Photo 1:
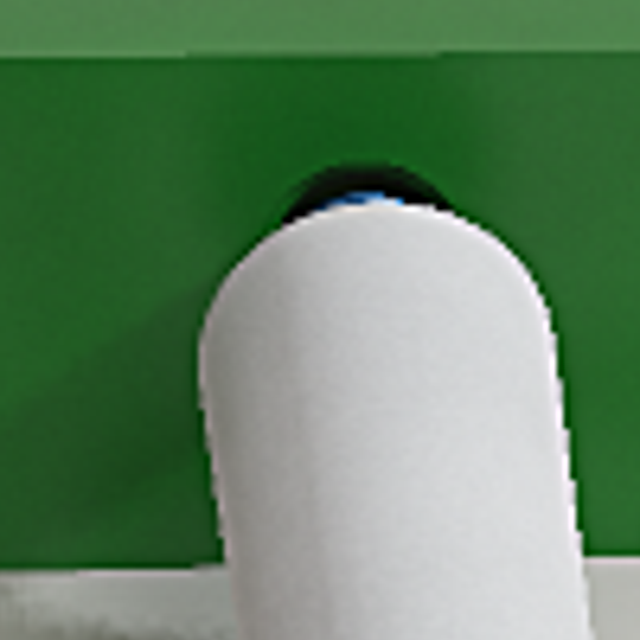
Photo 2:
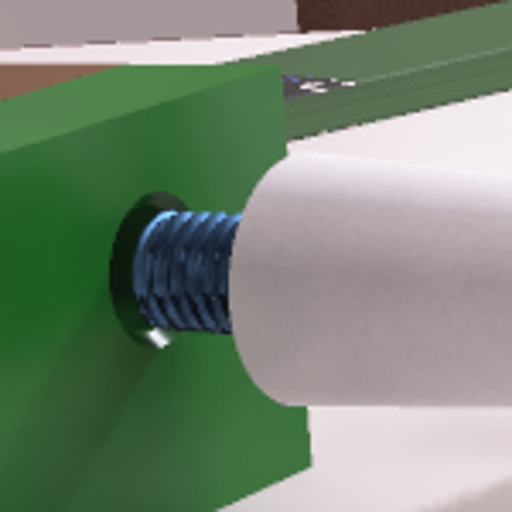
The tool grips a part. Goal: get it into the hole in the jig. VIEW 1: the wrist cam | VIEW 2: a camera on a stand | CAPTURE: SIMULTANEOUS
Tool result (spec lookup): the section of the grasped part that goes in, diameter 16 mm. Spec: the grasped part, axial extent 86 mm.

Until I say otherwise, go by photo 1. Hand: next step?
It's lined up and straight, so guide it straight in.
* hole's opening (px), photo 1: (361, 257)
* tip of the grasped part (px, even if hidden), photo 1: (362, 262)
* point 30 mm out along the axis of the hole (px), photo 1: (383, 405)
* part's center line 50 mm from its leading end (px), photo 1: (400, 533)
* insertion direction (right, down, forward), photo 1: [-0.07, -0.41, 0.91]
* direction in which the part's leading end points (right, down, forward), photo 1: [-0.06, -0.41, 0.91]
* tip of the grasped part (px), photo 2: (164, 270)
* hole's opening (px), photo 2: (157, 269)
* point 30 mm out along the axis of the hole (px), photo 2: (354, 282)
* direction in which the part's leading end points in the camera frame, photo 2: [-0.69, -0.07, 0.72]
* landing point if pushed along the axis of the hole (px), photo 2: (157, 269)
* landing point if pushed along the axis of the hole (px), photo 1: (361, 257)
